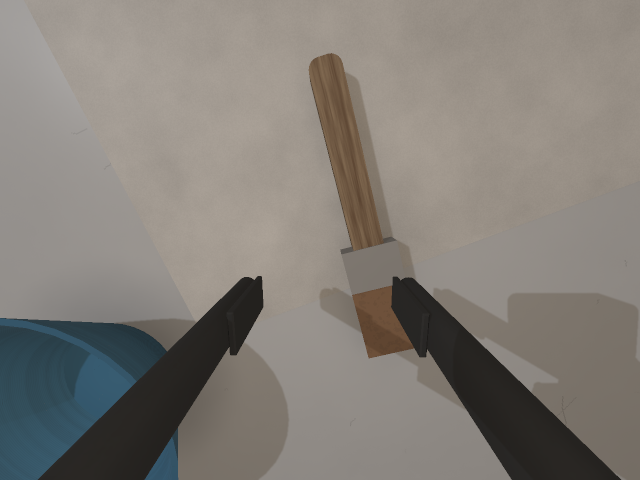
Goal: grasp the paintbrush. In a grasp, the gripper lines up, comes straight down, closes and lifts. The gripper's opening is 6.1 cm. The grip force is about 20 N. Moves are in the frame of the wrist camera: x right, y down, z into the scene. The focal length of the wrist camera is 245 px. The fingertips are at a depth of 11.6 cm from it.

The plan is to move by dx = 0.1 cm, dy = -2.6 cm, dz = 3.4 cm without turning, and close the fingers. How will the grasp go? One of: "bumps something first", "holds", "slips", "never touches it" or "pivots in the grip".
bumps something first

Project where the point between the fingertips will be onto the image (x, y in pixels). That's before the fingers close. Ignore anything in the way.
(326, 237)

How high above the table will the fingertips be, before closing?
0.4 cm

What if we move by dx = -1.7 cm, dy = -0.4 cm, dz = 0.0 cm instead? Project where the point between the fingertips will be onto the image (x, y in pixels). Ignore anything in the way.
(291, 282)

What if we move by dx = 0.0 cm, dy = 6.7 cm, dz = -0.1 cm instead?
(326, 434)
